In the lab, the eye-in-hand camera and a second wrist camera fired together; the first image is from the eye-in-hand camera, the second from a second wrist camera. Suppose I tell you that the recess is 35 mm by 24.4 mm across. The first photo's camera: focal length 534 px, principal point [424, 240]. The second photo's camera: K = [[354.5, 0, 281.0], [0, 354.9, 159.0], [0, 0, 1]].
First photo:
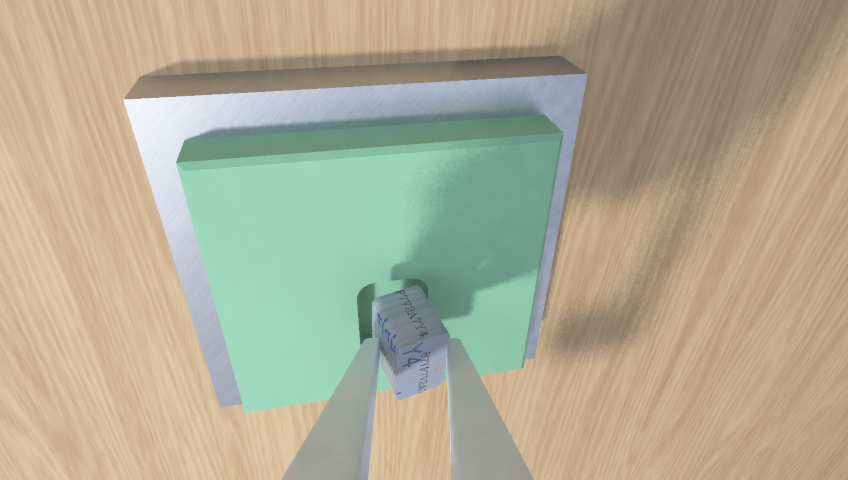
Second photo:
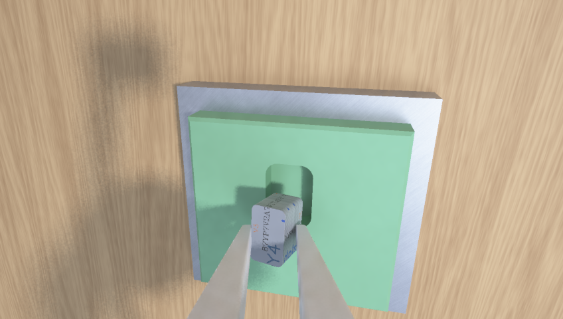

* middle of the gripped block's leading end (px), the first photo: [396, 319]
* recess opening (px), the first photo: [393, 319]
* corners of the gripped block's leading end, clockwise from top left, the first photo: [371, 298], [421, 283], [417, 337], [372, 352]
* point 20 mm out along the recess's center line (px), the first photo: [403, 361]
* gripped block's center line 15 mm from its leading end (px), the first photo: [415, 354]
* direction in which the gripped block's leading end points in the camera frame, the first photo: [-0.42, -0.62, 0.66]
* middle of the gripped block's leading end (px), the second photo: [285, 220]
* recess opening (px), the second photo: [288, 196]
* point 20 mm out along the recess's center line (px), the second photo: [280, 215]
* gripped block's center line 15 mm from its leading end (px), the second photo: [272, 231]
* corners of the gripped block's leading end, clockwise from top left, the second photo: [272, 191], [303, 198], [299, 250], [269, 242]
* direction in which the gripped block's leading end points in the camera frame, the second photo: [0.42, -0.18, 0.89]
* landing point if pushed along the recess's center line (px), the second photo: [289, 211]
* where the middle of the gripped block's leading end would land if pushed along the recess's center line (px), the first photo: [391, 300]
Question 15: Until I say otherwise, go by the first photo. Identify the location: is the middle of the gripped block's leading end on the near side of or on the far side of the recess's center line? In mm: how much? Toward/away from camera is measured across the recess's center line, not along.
8.9 mm to the near side
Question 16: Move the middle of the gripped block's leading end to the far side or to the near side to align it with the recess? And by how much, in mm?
8.9 mm to the far side
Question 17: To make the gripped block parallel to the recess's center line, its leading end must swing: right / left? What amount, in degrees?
12 degrees right
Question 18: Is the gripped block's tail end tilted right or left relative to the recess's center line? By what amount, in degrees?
12 degrees right
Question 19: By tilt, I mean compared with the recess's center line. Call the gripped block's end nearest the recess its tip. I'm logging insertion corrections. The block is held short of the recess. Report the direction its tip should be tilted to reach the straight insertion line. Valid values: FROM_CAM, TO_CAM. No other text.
FROM_CAM
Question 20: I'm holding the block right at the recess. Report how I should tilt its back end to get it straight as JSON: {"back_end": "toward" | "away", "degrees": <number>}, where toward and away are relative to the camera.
{"back_end": "toward", "degrees": 10}
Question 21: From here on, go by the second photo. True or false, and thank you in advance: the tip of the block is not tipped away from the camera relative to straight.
False
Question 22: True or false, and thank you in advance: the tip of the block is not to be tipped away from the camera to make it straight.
True
